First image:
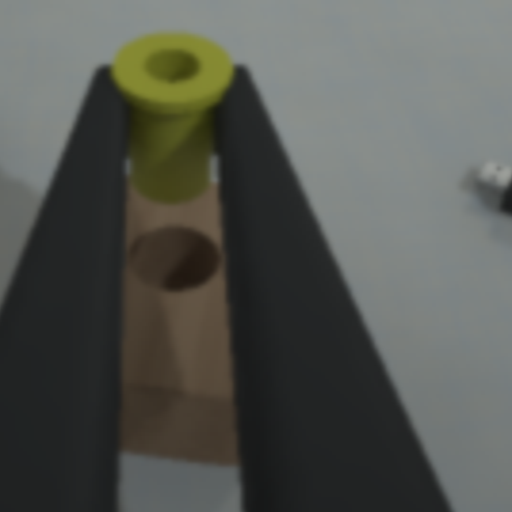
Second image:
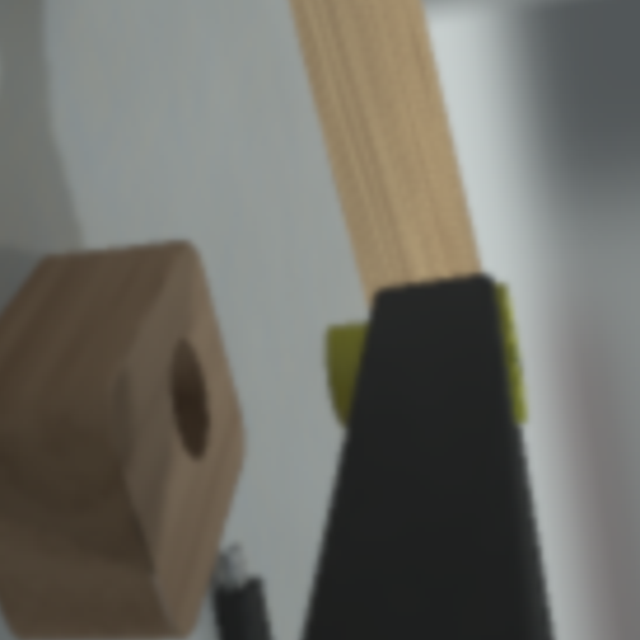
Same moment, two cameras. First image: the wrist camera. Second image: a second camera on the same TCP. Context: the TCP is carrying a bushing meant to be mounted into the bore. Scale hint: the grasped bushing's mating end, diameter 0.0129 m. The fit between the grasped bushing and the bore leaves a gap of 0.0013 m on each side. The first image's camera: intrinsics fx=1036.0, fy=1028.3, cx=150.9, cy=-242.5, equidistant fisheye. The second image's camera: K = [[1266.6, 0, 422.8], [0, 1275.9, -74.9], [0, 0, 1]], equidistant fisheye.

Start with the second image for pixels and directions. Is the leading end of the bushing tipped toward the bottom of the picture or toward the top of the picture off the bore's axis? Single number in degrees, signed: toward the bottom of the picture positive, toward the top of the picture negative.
0
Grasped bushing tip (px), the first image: (170, 176)
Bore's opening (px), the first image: (174, 257)
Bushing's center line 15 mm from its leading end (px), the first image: (171, 103)
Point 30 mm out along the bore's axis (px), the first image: (177, 125)
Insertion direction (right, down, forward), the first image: [0.00, 0.94, 0.34]
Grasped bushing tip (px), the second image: (336, 377)
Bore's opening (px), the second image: (190, 400)
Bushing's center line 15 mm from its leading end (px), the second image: (457, 360)
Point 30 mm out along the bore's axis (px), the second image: (427, 372)
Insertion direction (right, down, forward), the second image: [-0.98, 0.17, 0.06]
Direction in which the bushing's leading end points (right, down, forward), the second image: [-0.98, 0.17, 0.06]
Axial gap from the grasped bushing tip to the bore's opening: 18.9 mm
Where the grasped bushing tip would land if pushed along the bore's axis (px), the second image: (189, 393)
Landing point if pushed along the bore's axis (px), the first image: (169, 256)

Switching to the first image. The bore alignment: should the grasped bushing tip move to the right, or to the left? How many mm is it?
0.8 mm right
